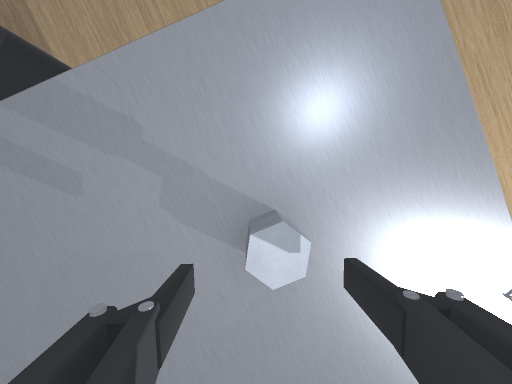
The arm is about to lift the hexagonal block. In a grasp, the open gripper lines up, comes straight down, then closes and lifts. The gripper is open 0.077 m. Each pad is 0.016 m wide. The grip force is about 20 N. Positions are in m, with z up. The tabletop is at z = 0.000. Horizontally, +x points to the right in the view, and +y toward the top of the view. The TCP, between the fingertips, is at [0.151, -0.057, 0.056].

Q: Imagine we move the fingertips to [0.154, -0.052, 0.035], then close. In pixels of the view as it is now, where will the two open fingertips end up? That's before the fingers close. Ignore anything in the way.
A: [208, 254] and [334, 249]

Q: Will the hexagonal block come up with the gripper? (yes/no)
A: yes

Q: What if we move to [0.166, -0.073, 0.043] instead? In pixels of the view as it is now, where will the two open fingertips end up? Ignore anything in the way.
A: [227, 293] and [358, 287]
